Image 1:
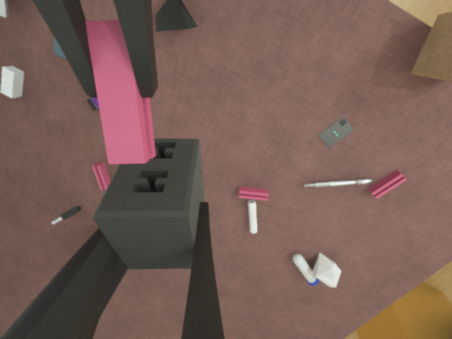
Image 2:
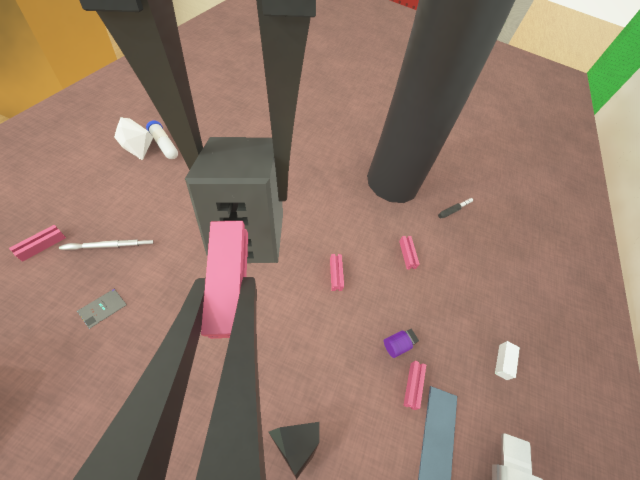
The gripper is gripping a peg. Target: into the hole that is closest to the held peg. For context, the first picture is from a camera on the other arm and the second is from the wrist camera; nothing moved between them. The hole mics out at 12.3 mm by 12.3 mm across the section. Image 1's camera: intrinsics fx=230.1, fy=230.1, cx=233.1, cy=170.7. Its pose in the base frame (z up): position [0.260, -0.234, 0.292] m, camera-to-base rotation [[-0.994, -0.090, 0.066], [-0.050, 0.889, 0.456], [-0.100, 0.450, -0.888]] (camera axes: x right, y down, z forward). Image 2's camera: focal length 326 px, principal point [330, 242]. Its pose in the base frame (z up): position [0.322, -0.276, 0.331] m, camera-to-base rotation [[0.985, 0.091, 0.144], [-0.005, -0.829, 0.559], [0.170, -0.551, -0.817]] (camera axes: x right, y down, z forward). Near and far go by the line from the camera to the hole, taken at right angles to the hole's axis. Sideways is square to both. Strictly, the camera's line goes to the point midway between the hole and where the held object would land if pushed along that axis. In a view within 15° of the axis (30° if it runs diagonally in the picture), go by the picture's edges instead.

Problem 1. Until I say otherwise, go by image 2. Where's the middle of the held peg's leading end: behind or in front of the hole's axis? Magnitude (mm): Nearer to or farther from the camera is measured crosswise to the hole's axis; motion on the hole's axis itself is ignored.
in front, 4 mm

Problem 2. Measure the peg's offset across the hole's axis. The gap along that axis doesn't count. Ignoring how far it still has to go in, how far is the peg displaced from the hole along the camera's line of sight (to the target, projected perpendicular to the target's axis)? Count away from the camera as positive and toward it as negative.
-4 mm

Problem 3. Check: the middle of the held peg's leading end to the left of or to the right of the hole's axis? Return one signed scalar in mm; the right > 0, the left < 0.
+1

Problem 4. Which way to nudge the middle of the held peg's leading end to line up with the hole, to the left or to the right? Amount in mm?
left, 1 mm

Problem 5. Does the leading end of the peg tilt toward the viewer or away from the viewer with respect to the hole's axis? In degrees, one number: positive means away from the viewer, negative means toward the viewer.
-27

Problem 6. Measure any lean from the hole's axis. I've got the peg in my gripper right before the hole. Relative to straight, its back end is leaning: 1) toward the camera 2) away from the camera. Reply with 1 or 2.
2

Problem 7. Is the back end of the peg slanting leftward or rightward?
It slants rightward.

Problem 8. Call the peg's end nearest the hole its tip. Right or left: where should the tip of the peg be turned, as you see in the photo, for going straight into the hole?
right
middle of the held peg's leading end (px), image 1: [134, 160]
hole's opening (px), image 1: [151, 180]
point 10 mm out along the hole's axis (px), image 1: [144, 162]
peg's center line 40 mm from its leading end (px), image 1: [117, 34]
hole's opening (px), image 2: [232, 214]
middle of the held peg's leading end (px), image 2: [230, 227]
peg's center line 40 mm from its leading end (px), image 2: [224, 330]
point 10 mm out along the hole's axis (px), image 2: [228, 227]
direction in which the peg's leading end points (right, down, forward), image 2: [-0.06, -0.93, 0.37]
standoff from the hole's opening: 14 mm
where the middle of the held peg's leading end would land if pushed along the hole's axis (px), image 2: [236, 207]
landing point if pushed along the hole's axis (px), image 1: [144, 186]
